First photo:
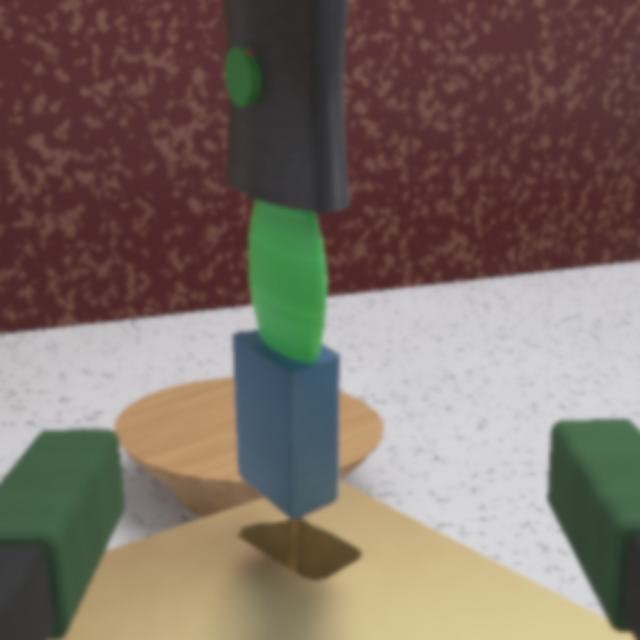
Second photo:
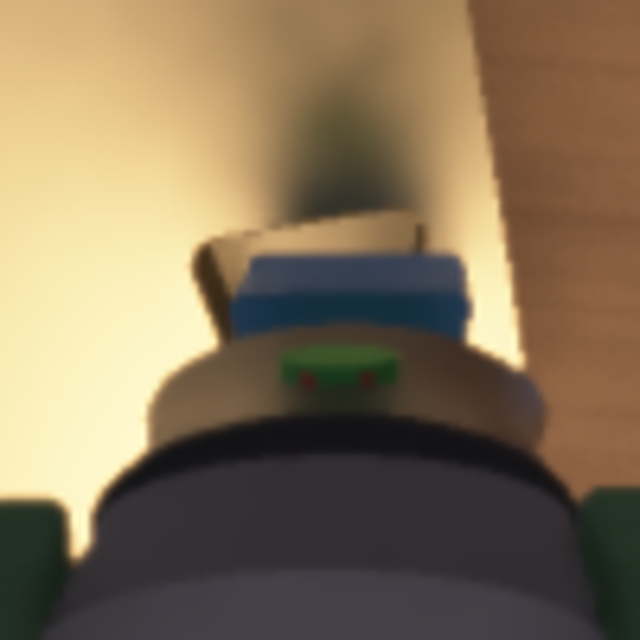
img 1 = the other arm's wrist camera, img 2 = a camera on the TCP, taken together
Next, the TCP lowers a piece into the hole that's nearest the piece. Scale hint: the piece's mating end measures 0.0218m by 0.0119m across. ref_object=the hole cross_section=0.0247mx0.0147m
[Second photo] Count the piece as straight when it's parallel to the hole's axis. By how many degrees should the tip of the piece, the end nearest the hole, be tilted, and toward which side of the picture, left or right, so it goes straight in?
2° to the left
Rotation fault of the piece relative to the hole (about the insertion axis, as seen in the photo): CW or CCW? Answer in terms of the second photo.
CW
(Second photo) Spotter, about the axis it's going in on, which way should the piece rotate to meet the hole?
Counterclockwise
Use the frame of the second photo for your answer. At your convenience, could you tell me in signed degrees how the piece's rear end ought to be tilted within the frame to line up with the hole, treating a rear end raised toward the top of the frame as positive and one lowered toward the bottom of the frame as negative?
-3°
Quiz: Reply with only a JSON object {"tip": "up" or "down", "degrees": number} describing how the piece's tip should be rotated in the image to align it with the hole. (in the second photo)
{"tip": "up", "degrees": 3}
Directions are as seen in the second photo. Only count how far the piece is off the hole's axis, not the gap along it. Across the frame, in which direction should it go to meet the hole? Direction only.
left
